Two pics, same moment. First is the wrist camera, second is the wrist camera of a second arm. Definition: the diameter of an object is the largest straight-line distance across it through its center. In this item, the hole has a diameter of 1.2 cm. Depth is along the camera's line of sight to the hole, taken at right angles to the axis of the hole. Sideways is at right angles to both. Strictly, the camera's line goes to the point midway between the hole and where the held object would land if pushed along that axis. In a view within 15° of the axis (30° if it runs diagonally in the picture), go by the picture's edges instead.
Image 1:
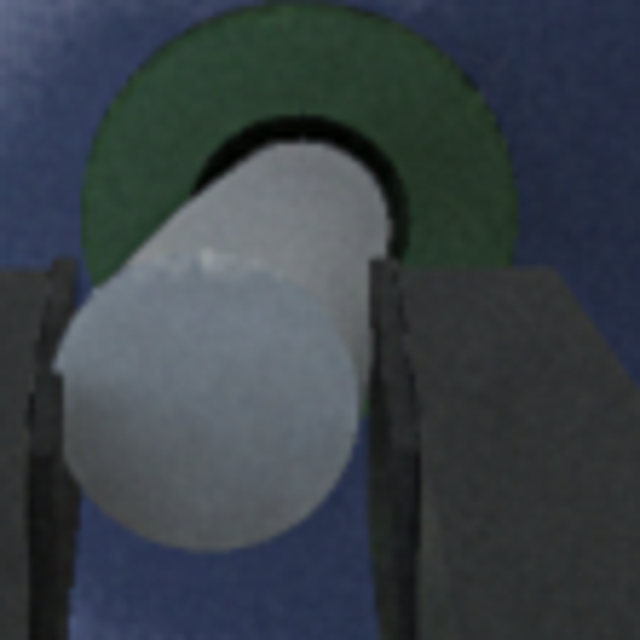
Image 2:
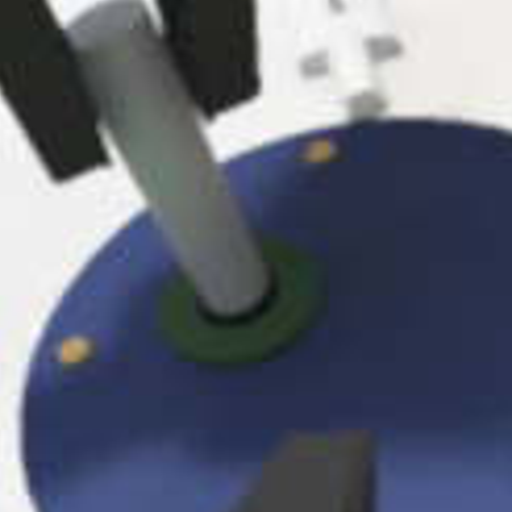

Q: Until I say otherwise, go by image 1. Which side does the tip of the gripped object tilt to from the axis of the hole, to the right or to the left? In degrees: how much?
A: 4.2° right

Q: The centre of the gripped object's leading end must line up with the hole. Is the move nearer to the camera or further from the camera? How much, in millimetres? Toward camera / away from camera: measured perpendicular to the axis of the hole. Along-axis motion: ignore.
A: 0.1 mm nearer

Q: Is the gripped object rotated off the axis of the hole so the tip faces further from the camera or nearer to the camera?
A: Further

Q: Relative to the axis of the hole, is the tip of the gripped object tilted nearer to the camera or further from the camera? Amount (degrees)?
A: 7.3° further
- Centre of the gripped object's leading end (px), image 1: (301, 228)
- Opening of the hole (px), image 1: (298, 221)
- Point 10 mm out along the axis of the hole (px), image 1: (295, 276)
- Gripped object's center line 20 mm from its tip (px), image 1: (265, 292)
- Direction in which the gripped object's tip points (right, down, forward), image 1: [0.11, 0.06, 0.99]
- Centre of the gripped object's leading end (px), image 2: (237, 290)
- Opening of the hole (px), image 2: (237, 294)
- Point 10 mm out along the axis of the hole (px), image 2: (217, 244)
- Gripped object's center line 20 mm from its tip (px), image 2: (180, 180)
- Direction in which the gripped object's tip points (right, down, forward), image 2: [0.27, 0.78, 0.57]
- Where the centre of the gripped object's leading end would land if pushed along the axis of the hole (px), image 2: (238, 294)
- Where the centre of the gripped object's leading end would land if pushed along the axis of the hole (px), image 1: (301, 224)
